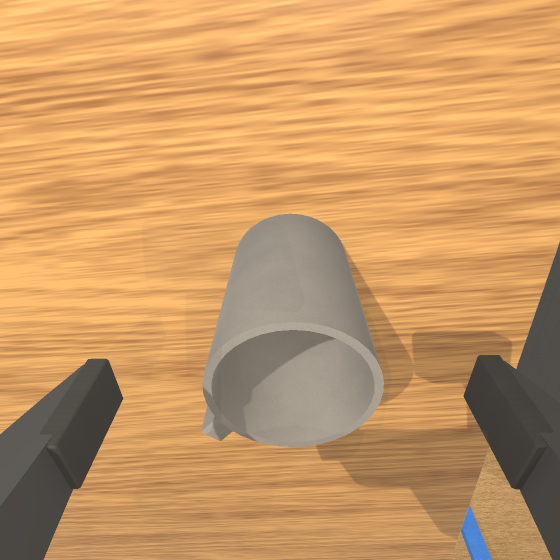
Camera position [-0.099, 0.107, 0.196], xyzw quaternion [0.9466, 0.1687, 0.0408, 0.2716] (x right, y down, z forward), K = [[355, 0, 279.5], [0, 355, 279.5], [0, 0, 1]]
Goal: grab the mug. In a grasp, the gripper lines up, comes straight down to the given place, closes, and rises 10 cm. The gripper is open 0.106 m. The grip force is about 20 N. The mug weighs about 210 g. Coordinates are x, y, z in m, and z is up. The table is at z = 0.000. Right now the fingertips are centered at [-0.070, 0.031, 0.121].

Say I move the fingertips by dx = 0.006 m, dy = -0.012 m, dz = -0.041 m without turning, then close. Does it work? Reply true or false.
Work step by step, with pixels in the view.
Open fingertips: [167, 327] and [421, 324]
Their height above the table: 0.080 m
Way in: clear.
The fingers overlap it by 0.020 m from their tips.
Width at the pads: 0.067 m
Once gripped, the pads press on it about 20° from head-on.
Weight: about 210 g
Center of mass: [283, 315], 0.023 m horizontally from the middle of where it's gripped
The pads can hold that.
Answer: true

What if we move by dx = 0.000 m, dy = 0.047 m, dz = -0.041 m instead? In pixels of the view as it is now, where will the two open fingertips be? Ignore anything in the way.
[181, 194] and [502, 187]

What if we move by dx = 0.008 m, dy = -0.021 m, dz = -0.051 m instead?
[174, 328] and [407, 325]

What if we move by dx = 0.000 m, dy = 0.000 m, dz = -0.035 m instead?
[153, 310] and [429, 306]

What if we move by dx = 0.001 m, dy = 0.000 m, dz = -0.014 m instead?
[136, 348] and [453, 344]
